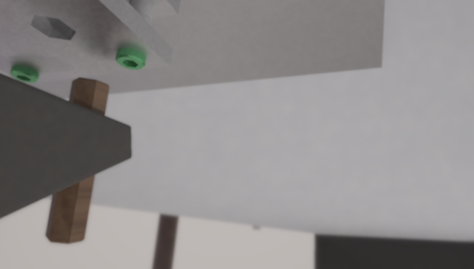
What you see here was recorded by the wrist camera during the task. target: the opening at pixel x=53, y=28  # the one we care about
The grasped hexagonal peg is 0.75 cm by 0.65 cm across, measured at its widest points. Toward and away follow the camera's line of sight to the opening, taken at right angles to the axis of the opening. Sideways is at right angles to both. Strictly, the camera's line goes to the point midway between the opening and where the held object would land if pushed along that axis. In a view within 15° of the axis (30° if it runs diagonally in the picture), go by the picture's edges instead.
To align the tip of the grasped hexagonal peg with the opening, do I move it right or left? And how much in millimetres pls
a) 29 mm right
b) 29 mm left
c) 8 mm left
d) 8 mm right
c

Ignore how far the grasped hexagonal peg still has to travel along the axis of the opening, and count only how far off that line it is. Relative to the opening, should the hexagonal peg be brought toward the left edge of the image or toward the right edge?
It should be brought toward the left edge.

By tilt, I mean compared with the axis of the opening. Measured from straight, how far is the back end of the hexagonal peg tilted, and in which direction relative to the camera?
12°, away from the camera

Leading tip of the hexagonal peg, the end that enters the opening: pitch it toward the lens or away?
Away

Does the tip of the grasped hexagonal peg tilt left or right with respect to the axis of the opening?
Left

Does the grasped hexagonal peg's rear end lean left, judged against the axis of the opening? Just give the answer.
No

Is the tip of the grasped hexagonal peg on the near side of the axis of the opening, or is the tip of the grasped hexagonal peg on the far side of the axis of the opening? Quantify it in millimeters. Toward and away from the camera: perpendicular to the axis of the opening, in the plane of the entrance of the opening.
9 mm to the far side

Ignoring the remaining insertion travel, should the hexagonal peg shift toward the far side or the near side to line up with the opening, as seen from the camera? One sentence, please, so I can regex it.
It should shift toward the near side.
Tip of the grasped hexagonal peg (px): (91, 81)
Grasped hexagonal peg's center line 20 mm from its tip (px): (74, 179)
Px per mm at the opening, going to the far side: 2.7
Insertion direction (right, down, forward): [0.09, -0.95, 0.30]
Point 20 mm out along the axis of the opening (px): (23, 136)
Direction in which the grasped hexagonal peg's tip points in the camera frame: [0.13, -0.99, 0.09]
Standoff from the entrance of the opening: 4 mm
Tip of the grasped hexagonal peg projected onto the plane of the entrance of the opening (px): (95, 62)
